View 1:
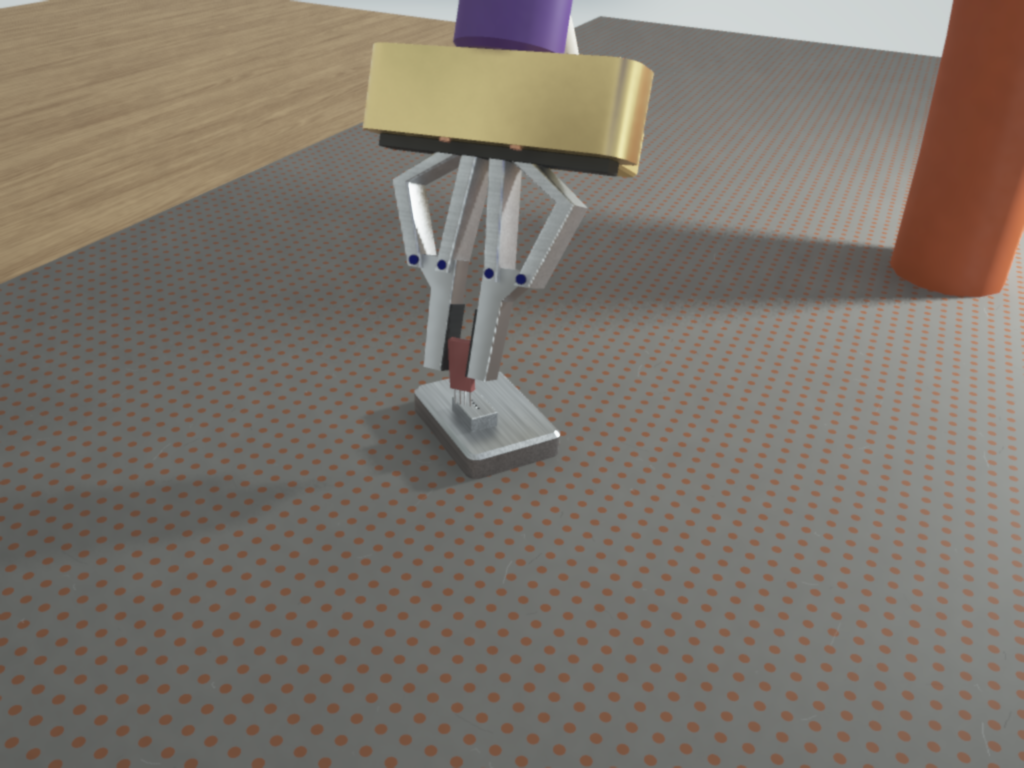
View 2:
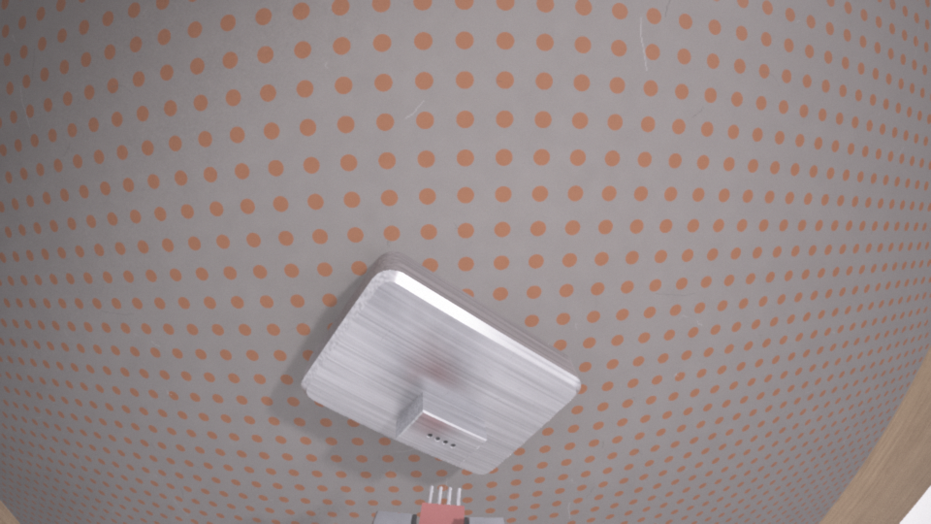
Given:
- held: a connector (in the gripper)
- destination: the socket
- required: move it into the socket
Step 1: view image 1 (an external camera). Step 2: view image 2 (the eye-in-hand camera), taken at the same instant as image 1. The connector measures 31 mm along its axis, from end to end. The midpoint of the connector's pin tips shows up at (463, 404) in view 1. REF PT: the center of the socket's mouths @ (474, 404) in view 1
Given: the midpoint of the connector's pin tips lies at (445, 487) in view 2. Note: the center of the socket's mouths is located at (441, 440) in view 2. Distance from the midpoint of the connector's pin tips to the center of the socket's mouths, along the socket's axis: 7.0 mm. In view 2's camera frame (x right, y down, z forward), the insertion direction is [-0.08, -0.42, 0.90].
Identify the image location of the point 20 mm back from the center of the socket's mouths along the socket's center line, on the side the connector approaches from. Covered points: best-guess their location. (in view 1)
(475, 367)
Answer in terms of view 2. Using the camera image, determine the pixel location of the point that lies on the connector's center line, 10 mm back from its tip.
(442, 514)
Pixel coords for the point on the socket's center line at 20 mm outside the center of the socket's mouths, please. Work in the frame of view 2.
(444, 500)
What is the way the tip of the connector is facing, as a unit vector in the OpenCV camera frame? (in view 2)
[0.04, -0.31, 0.95]
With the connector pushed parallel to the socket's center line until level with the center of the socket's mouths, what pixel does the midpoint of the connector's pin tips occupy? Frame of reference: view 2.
(444, 469)
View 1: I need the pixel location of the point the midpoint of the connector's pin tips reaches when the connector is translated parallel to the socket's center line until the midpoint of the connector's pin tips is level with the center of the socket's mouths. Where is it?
(463, 417)
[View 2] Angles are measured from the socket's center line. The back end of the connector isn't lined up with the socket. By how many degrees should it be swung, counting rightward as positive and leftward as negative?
+7°
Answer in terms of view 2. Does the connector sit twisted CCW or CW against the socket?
It sits twisted 33° CCW.
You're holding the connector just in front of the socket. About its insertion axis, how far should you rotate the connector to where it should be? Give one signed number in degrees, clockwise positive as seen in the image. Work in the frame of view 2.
+33°
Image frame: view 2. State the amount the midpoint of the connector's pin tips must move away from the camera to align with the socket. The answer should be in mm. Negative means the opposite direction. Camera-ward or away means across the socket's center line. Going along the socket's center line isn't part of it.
-12.5
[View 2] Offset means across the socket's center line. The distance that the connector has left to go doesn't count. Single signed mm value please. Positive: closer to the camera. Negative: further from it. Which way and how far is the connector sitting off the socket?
-12.5
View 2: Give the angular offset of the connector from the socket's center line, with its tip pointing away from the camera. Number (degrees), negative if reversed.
+7
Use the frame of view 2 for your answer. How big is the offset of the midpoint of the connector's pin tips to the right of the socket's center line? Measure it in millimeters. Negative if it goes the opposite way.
+0.3
